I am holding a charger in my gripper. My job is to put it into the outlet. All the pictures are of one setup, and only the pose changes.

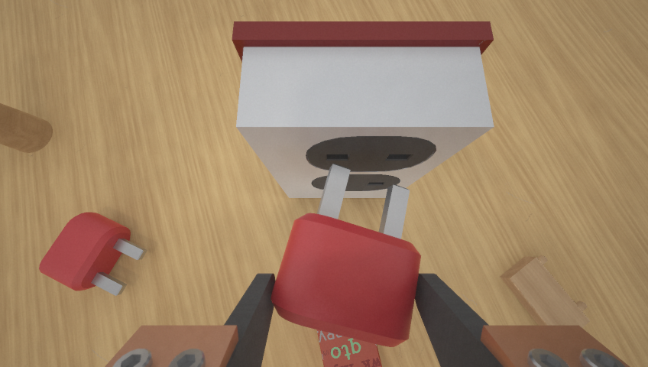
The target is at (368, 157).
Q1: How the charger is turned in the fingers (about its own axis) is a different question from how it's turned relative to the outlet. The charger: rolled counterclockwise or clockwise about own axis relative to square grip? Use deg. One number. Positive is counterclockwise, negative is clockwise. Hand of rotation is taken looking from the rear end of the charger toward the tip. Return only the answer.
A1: -13
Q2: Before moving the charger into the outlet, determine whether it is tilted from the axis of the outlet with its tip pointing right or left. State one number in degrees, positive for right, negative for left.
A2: +14
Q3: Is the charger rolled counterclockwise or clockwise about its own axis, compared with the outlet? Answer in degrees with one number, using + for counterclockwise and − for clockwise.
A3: -12
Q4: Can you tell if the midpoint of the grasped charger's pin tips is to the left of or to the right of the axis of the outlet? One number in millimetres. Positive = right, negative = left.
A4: 0
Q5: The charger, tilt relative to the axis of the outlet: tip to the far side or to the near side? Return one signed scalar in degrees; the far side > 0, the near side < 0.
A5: +6
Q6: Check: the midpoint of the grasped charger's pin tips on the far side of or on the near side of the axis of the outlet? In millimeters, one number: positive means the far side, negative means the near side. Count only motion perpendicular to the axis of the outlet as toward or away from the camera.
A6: -2
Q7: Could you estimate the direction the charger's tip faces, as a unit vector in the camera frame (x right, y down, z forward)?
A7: [0.26, -0.92, 0.28]

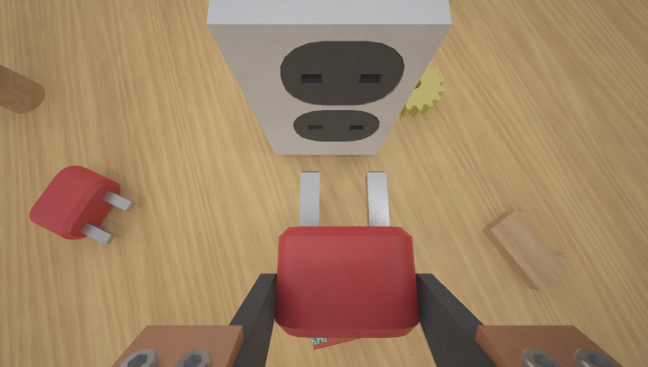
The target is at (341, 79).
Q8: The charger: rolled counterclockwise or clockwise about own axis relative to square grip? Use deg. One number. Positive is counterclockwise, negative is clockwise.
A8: 0
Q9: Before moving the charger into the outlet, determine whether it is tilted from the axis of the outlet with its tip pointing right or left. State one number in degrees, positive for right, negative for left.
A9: 0
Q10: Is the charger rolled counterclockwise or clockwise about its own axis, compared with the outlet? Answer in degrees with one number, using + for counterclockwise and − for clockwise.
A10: 0
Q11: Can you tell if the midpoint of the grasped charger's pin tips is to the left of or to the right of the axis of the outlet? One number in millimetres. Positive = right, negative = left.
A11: 0
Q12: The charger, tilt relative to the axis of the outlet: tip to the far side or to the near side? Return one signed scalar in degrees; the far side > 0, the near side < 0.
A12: 0
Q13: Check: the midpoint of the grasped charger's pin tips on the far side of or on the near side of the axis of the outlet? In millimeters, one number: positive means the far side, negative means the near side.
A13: 0
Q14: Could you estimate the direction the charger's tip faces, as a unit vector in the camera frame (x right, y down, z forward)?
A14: [0.00, -0.97, 0.24]

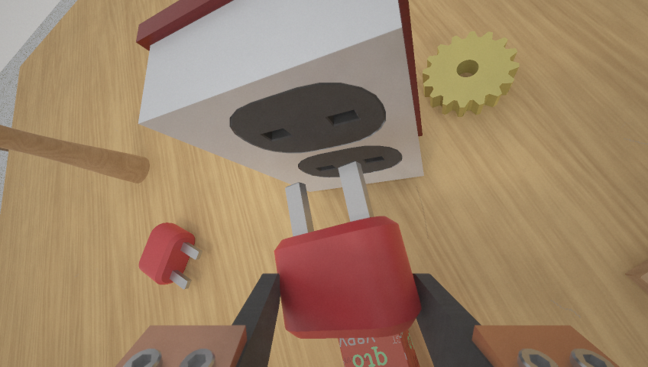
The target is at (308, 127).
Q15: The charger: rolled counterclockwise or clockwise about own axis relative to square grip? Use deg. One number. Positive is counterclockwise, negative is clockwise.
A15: +31
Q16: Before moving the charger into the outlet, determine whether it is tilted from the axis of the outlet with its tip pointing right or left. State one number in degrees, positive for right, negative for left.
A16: -9
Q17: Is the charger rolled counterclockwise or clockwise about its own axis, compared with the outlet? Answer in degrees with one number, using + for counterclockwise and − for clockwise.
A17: +7
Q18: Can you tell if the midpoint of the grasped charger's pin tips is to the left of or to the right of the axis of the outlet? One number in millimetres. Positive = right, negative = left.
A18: +3
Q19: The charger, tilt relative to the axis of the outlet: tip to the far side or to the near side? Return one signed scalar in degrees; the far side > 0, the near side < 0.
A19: +1
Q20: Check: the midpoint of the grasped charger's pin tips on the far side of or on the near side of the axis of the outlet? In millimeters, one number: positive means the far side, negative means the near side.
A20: +14
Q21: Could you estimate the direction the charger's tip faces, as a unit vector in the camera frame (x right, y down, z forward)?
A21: [-0.20, -0.95, 0.26]

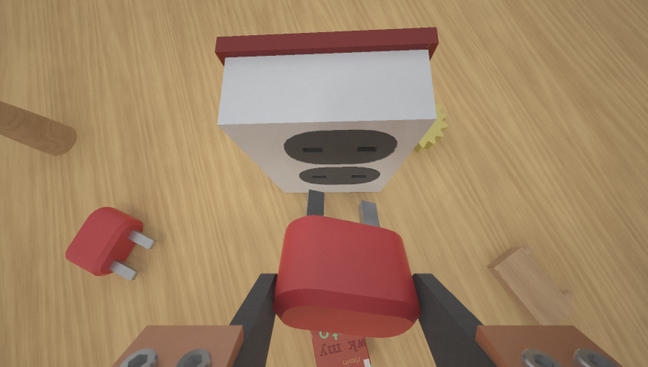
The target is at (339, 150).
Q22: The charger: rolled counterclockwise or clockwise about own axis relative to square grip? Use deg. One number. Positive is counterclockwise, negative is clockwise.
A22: -15
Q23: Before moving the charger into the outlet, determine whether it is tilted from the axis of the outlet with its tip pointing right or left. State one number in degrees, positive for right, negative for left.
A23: -1
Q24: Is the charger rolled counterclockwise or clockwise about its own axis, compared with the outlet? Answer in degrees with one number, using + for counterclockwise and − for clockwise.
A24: -18
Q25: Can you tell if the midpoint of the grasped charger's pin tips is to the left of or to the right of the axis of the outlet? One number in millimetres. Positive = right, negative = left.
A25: 0
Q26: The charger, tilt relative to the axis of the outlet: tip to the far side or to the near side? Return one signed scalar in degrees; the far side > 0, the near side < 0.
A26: +34
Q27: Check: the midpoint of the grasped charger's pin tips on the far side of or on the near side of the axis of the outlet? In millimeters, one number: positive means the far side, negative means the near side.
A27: +6
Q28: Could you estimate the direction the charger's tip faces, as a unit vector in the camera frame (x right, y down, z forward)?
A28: [0.02, -0.67, 0.74]

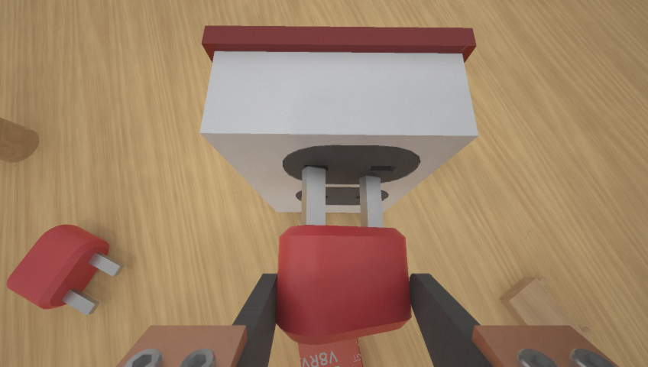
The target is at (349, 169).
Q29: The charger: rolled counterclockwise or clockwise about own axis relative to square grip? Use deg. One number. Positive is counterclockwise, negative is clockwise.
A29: -27
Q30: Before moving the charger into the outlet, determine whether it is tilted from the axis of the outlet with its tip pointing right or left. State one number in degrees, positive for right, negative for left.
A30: 0
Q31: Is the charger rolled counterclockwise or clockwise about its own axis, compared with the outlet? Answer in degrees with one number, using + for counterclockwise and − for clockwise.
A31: -27
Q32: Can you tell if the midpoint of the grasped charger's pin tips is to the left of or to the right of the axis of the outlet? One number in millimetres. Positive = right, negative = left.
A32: -2
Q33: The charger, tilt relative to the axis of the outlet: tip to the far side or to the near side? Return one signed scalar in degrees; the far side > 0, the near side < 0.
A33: -4
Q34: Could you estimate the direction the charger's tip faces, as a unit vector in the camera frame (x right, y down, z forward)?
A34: [0.00, -0.97, 0.24]

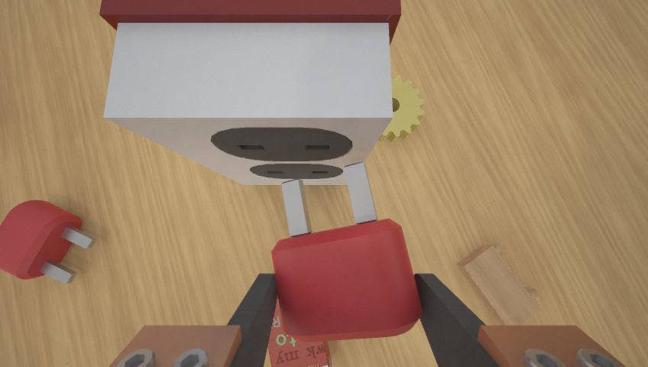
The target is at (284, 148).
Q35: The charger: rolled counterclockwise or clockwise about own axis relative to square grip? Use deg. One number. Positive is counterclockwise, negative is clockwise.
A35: +18
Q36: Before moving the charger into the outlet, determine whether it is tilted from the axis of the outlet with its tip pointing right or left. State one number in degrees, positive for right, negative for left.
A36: -11
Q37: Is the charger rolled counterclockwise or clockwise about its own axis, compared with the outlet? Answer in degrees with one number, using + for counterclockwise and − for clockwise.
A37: +18
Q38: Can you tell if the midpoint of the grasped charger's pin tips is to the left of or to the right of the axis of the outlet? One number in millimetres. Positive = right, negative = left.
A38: +12
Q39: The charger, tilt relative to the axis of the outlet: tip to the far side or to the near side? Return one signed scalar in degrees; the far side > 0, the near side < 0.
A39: +2
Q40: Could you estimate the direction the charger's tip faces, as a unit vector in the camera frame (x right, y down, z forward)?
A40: [-0.19, -0.97, 0.17]

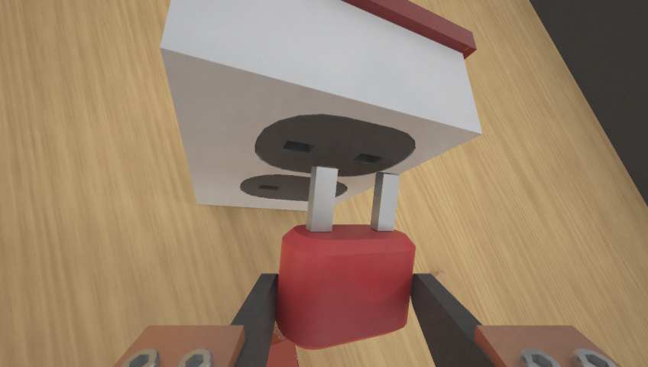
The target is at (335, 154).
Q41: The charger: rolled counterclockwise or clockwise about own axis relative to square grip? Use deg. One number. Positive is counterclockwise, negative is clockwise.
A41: -24
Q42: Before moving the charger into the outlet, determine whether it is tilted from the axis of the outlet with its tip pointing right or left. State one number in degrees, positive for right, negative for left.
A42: +9
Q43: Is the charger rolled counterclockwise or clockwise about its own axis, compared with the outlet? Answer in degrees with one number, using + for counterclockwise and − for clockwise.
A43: -1
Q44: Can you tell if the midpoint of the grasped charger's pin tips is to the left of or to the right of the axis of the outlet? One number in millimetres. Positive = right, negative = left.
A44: +6
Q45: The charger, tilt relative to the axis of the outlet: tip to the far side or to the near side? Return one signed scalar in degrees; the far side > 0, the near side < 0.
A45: -20
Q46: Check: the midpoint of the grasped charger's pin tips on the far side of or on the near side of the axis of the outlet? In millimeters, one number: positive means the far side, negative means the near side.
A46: +4
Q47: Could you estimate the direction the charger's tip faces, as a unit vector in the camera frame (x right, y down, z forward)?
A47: [0.10, -0.99, -0.05]

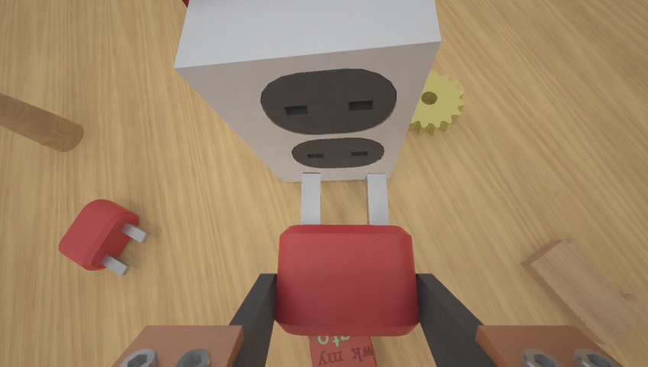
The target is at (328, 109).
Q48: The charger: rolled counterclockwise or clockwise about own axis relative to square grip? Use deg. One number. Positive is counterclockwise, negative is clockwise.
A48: 0
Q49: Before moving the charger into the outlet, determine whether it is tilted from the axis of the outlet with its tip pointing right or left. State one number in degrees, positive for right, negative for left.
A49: 0
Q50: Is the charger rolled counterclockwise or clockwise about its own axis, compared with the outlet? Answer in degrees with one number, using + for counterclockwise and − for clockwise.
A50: -8
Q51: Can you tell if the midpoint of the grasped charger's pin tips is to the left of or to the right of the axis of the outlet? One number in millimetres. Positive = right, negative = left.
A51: +5
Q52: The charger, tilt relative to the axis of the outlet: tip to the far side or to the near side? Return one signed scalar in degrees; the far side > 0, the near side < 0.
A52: 0
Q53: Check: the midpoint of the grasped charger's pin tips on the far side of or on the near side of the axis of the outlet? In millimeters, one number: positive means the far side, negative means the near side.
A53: +8
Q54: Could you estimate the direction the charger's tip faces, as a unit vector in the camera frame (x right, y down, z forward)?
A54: [0.01, -0.96, 0.30]
